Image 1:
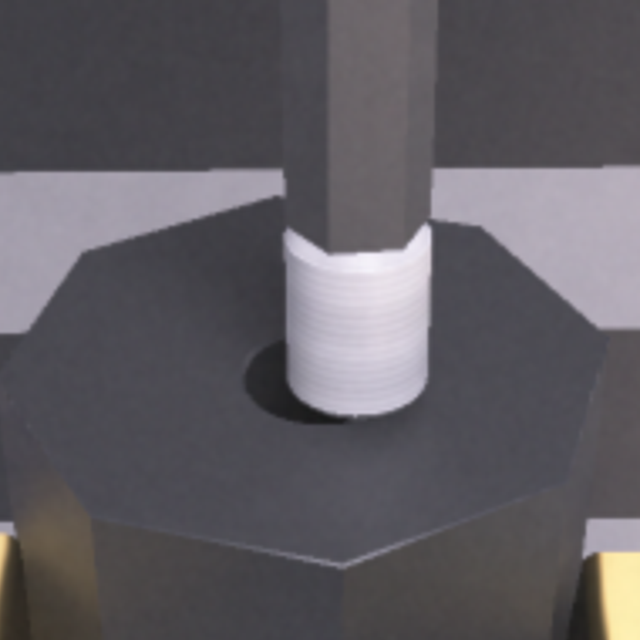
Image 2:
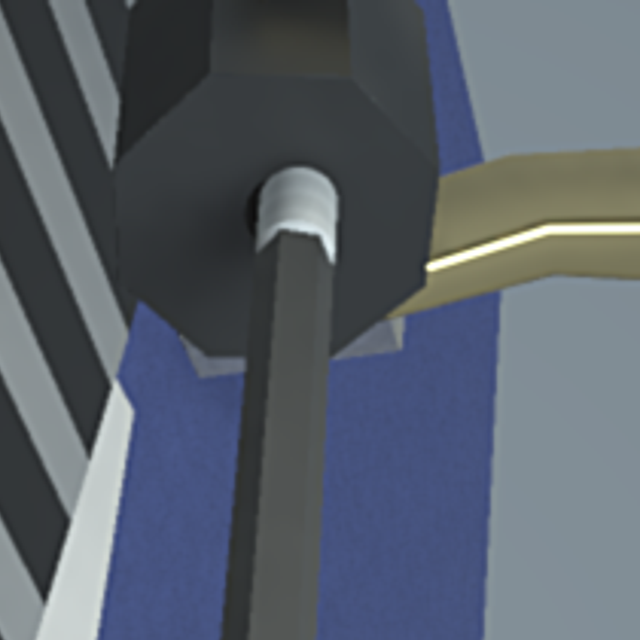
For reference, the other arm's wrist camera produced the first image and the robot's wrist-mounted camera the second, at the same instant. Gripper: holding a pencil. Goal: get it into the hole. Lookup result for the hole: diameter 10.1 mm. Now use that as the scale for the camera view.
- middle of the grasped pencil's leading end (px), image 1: (357, 388)
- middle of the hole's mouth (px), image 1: (321, 374)
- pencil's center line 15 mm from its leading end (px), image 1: (358, 180)
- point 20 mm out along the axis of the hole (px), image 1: (323, 100)
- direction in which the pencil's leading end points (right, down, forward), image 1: [0.02, 0.80, 0.60]
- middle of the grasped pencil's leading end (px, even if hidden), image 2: (298, 197)
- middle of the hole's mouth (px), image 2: (287, 216)
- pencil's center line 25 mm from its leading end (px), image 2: (289, 331)
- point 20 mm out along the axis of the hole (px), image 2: (287, 318)
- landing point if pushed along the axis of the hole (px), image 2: (298, 195)
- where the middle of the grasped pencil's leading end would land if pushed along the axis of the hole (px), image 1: (357, 392)

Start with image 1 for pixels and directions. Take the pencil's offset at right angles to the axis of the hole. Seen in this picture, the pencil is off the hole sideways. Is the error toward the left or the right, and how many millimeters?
Toward the right, 2.3 mm

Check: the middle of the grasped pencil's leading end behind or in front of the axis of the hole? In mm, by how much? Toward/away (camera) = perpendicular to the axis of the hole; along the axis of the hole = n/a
1.9 mm in front

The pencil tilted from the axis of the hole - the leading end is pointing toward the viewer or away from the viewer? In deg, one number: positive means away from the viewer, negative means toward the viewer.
-2.9

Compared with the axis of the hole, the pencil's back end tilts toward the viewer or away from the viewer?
away

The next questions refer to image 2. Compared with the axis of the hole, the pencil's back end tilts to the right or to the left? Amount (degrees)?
2.7° left

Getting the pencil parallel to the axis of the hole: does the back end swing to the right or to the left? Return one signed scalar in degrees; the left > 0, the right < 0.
-2.7
